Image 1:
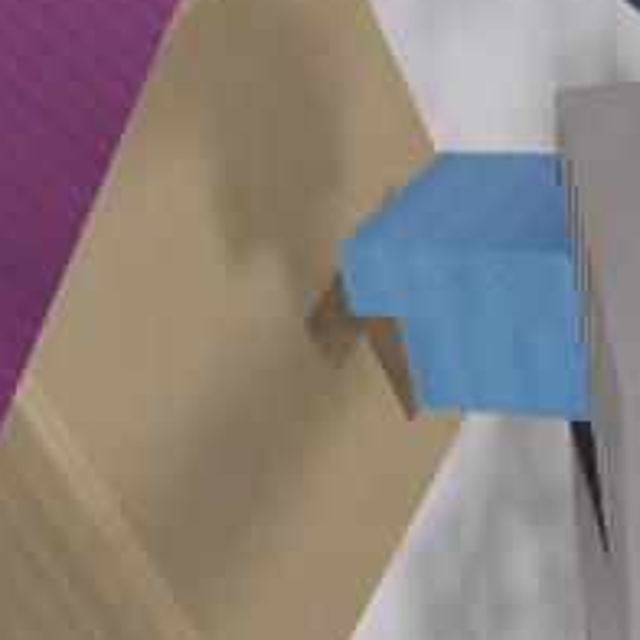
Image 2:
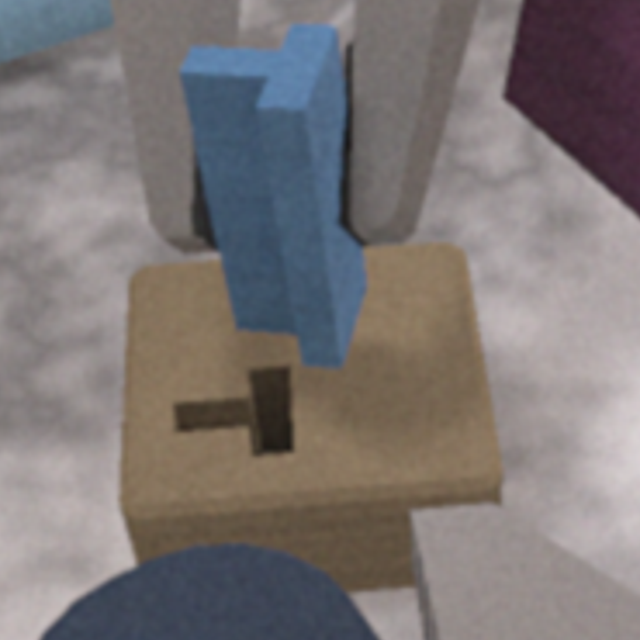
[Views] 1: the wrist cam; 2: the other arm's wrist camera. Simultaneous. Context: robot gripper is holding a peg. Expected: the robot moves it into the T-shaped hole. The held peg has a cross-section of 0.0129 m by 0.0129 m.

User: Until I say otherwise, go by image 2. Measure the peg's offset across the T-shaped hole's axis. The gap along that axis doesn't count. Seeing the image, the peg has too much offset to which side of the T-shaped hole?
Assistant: The right

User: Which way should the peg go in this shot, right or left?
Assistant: It should go left.

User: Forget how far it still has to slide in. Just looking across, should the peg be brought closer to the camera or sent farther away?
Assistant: closer

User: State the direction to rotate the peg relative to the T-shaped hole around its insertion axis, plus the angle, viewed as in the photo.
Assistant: counterclockwise, 16°

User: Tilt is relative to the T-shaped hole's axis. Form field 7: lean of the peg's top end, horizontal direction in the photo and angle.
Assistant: Left, 3°

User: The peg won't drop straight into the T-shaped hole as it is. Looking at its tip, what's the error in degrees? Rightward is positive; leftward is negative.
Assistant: +3°

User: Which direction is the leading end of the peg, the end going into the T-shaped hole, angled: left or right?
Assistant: right
